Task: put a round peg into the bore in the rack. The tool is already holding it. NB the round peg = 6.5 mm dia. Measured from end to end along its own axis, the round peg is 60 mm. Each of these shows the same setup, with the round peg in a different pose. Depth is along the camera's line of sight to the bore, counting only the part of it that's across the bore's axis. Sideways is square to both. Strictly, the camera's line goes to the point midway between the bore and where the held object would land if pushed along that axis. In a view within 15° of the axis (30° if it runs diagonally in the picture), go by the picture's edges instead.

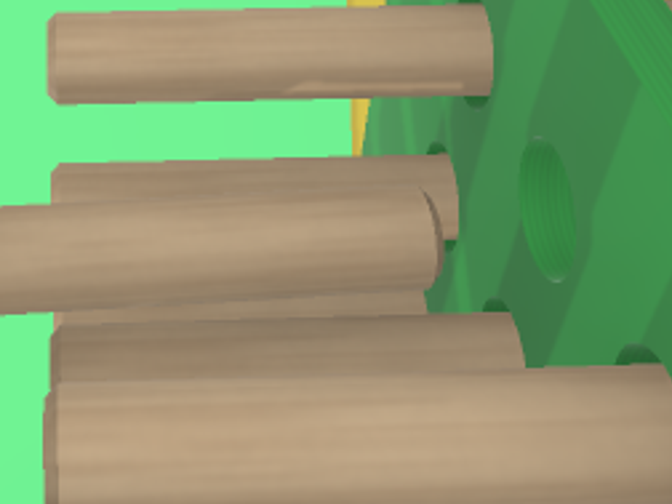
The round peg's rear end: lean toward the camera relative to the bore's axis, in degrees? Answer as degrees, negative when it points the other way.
1.8

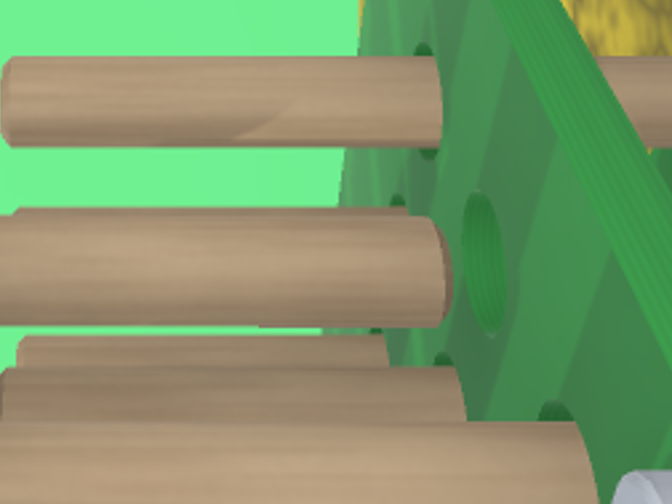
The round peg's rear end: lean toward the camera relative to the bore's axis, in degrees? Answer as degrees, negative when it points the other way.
-0.2

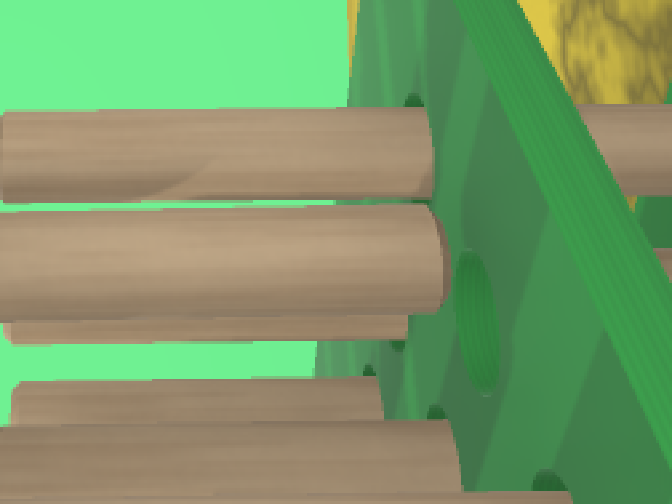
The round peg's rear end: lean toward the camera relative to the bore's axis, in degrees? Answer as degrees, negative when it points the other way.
0.2

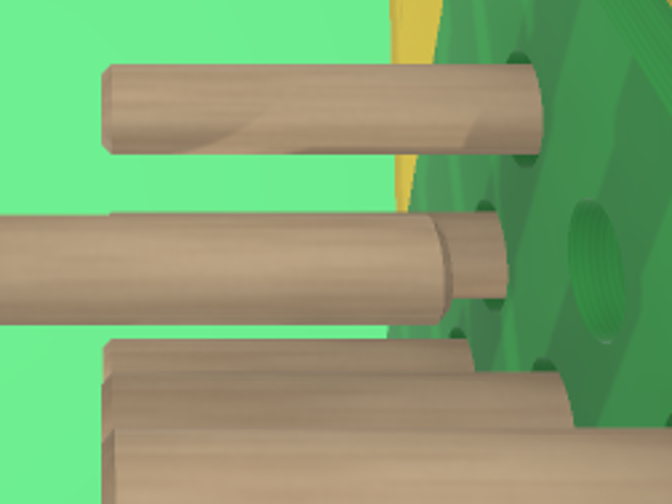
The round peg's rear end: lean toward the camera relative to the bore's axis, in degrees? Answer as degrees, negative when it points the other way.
0.0

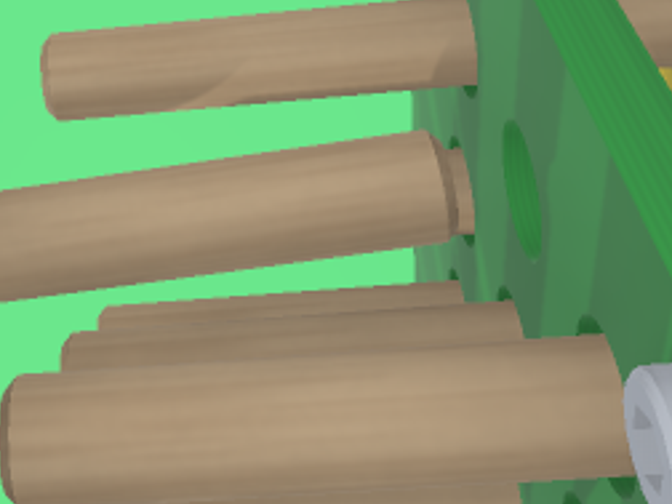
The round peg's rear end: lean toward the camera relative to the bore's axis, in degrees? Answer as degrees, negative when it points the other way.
-1.5

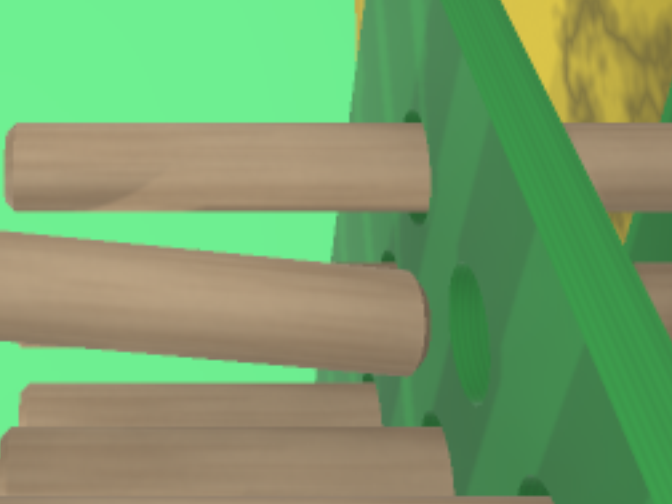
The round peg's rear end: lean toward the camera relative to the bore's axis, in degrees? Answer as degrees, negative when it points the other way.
8.4

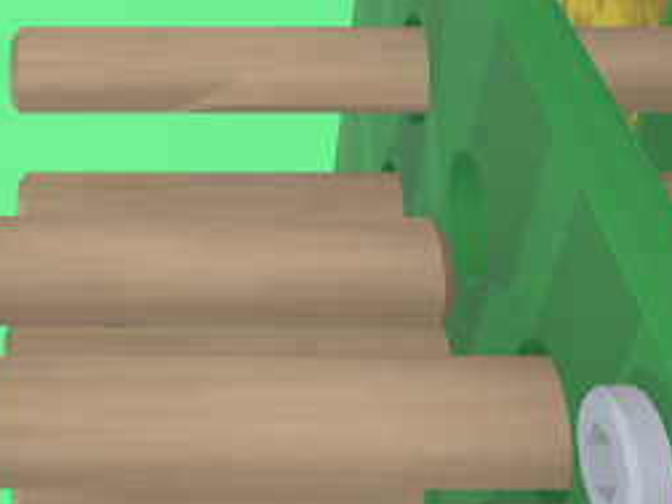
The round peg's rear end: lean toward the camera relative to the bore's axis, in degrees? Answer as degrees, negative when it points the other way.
-0.3

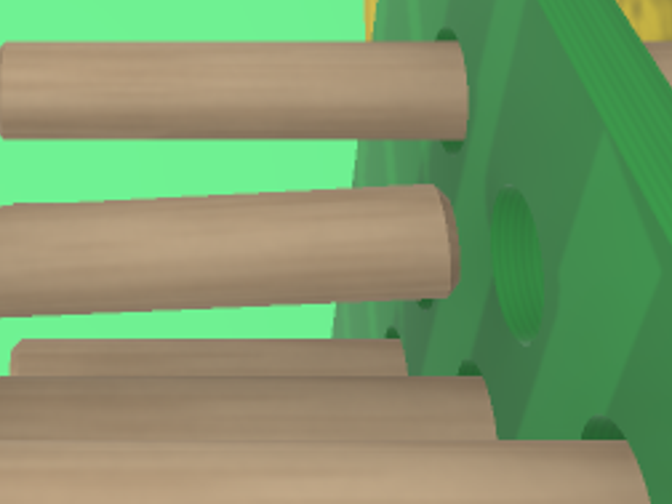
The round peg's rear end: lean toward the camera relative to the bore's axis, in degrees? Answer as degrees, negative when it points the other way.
-5.5
